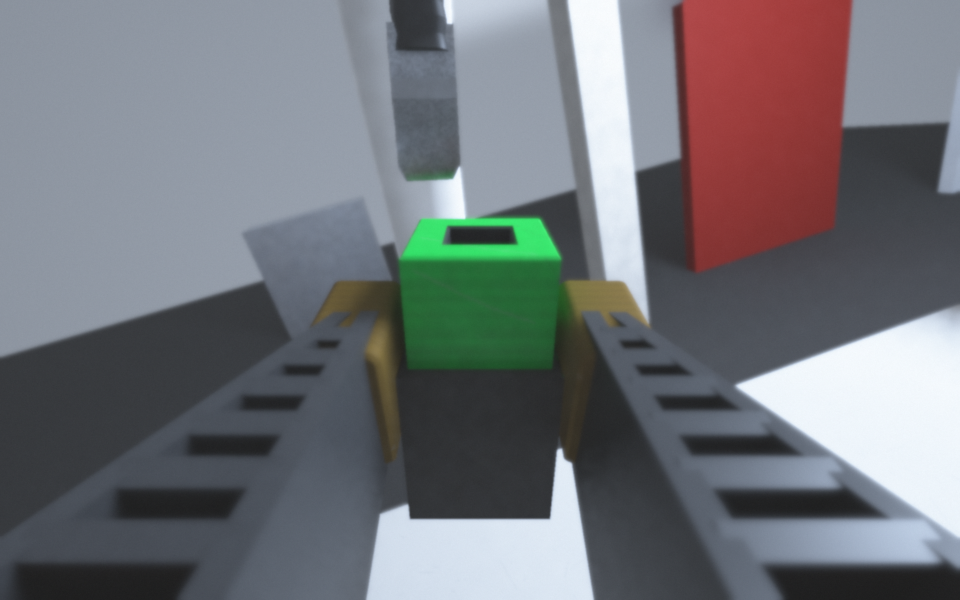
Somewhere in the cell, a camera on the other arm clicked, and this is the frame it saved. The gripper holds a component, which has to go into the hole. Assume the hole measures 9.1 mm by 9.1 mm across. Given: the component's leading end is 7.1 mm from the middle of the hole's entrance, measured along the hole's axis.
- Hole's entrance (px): [480, 234]
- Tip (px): [428, 180]
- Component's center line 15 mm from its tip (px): [420, 60]
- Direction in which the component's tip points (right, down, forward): [0.04, 0.96, 0.27]
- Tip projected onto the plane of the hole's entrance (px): [431, 229]
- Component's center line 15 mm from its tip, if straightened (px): [422, 57]
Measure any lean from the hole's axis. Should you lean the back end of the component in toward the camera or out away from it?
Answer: toward
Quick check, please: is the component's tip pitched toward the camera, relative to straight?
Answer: Yes
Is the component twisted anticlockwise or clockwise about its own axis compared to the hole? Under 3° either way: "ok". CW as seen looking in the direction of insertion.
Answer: Anticlockwise
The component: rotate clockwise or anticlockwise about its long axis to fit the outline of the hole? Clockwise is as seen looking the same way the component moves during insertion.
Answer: Clockwise
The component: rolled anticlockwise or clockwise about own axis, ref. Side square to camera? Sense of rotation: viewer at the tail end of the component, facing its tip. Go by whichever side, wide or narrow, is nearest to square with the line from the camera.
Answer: Anticlockwise
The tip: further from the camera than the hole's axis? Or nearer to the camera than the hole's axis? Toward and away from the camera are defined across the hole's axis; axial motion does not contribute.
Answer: Further
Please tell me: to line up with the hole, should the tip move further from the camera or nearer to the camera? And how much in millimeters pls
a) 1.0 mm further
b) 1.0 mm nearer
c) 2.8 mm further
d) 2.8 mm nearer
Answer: d
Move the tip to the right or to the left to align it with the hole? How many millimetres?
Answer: 7.0 mm right
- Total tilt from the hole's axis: 9°
